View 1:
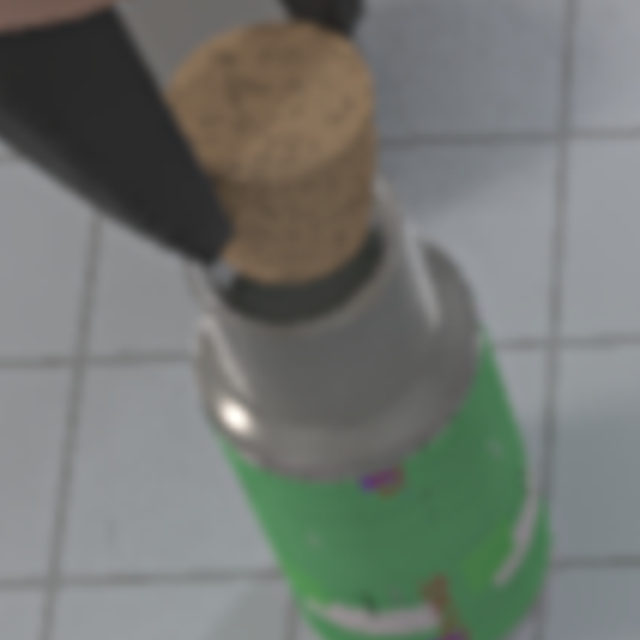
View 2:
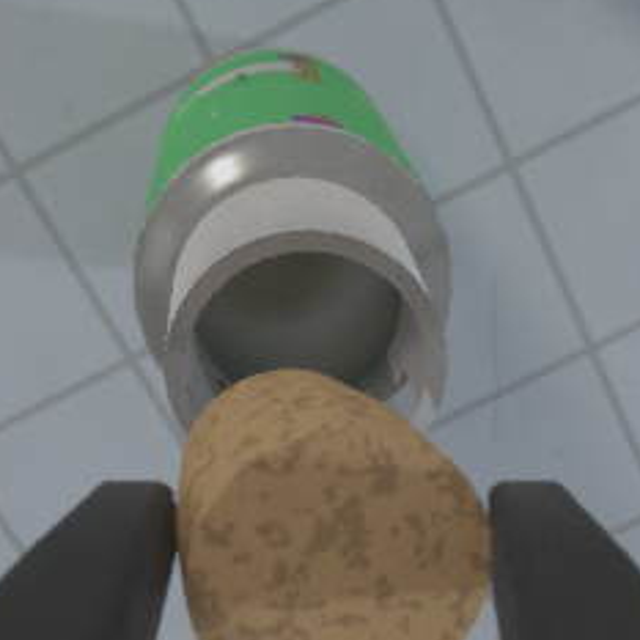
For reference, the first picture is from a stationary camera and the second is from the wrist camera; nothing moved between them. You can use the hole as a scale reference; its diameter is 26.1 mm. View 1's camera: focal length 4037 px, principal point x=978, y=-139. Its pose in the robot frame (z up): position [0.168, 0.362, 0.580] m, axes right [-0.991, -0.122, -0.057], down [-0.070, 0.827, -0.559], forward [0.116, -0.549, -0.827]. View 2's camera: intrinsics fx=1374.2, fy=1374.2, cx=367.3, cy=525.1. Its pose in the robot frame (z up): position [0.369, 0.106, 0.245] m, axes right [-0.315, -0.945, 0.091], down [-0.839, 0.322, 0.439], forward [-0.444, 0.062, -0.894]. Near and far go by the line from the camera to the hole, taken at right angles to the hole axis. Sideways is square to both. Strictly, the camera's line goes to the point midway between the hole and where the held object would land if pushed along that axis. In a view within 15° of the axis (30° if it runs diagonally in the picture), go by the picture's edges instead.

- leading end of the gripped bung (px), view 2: x=284, y=469
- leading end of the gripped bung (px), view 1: x=292, y=219
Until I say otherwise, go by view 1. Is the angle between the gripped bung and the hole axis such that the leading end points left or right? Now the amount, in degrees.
left, 7°
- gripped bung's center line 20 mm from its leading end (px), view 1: x=272, y=122
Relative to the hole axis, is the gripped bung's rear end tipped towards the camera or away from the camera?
away
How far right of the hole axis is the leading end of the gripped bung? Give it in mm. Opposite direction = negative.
0.9
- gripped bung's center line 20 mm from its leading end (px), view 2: x=331, y=554
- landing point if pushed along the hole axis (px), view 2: x=279, y=415
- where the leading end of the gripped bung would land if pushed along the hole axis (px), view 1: x=313, y=271
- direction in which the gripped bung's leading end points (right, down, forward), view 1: [0.00, 0.69, 0.73]
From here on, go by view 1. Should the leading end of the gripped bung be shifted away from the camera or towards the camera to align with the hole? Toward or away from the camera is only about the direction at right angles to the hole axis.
away
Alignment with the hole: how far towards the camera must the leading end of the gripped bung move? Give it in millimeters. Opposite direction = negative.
-5.9
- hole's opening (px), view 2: x=307, y=370
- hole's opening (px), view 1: x=293, y=239
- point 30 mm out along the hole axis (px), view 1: x=247, y=128
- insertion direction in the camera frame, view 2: [-0.09, -0.44, 0.89]
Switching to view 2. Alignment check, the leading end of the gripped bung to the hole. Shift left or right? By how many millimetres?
right, 3.6 mm
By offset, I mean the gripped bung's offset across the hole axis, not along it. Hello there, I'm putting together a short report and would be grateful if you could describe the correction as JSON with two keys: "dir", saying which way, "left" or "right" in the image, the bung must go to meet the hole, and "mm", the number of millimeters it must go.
{"dir": "right", "mm": 3.6}
